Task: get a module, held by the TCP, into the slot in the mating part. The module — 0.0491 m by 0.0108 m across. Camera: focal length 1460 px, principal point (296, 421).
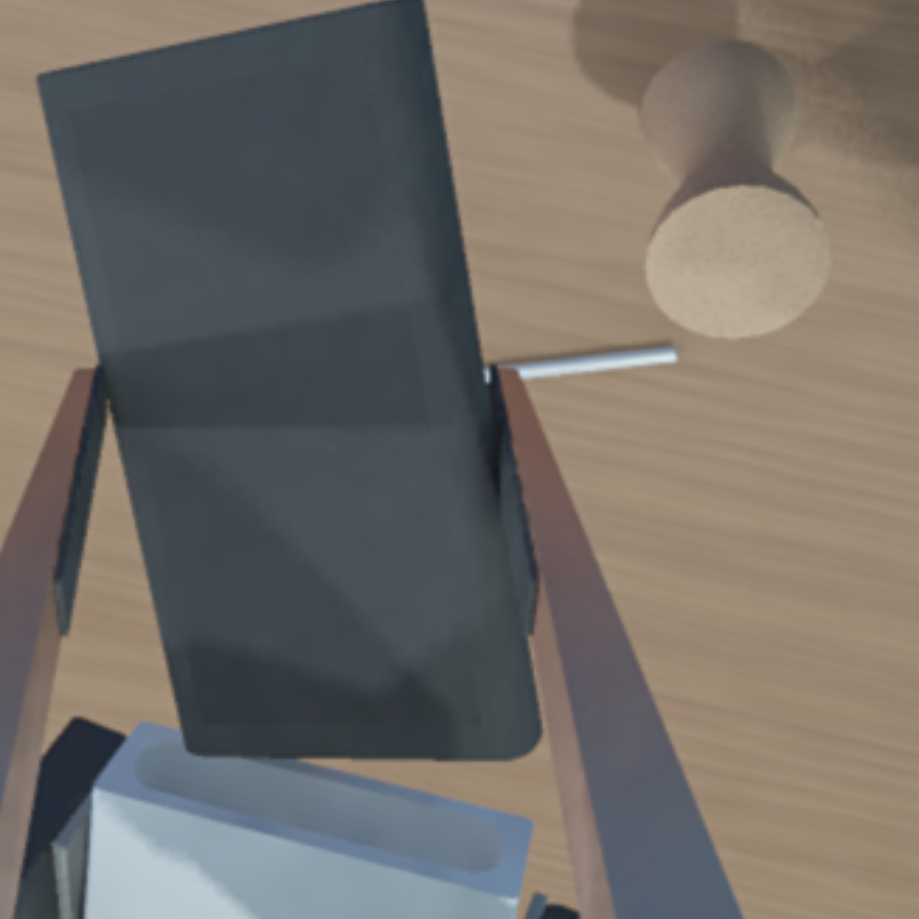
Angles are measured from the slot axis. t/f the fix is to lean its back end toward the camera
true
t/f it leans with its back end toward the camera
false
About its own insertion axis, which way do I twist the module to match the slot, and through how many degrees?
Counterclockwise, through 7 degrees.
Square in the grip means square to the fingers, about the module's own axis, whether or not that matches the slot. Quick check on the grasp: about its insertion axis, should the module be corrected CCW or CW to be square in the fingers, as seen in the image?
CCW
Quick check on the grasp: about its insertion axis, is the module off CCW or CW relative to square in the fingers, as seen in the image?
CW
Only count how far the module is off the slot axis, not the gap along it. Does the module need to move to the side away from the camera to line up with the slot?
No
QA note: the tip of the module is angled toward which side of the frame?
Right
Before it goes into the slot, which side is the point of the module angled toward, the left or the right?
It's angled toward the right.
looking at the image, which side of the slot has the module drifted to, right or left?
right
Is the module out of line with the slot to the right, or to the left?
right
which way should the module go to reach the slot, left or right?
left
